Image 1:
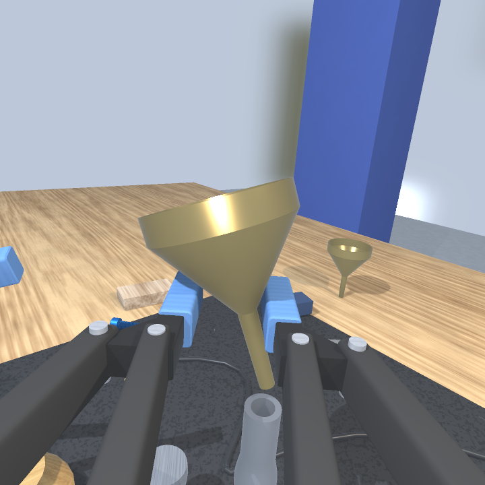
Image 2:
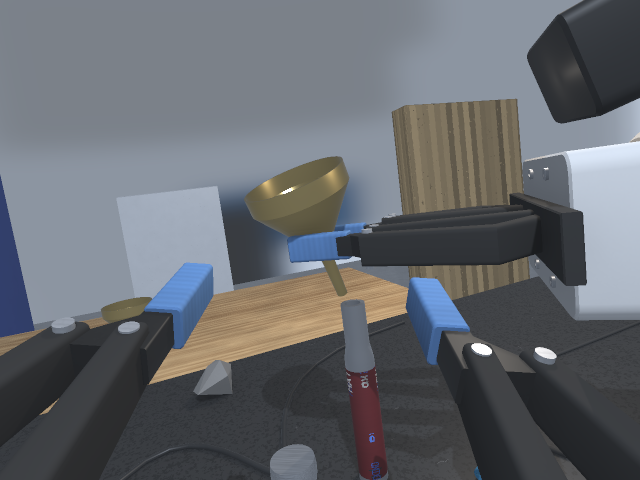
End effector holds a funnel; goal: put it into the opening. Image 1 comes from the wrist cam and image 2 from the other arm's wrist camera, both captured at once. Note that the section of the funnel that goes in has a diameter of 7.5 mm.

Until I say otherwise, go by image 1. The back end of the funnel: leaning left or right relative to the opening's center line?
left

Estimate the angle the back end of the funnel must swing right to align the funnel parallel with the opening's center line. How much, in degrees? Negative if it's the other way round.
20

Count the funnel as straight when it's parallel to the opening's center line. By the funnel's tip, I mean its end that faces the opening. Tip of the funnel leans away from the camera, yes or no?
No

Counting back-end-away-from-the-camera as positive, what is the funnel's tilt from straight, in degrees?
7 degrees

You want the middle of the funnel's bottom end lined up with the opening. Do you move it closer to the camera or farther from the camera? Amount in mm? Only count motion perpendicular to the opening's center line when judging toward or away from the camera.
closer, 5.8 mm

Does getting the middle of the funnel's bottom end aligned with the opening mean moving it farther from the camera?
no
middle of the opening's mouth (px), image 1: (263, 407)
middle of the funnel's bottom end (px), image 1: (267, 384)
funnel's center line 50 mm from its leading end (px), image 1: (233, 261)
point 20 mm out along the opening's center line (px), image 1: (267, 362)
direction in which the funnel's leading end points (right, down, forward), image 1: [0.25, 0.95, 0.16]
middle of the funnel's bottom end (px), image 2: (342, 293)
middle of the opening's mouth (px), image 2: (352, 302)
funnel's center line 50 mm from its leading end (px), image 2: (310, 218)
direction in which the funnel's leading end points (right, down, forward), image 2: [0.37, 0.86, 0.35]
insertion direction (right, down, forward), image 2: [0.13, 0.99, 0.11]
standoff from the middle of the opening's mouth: 5.3 mm
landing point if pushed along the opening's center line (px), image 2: (343, 302)
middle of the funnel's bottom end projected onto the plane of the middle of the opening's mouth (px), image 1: (266, 396)

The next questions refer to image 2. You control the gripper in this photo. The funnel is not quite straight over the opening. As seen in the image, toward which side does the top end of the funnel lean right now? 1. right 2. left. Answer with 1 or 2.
2

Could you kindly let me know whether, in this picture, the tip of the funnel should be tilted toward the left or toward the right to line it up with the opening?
The tip should be tilted toward the left.

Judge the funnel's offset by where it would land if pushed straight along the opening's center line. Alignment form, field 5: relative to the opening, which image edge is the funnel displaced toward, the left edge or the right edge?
Left edge

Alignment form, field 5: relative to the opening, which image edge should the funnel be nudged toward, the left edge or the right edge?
Right edge
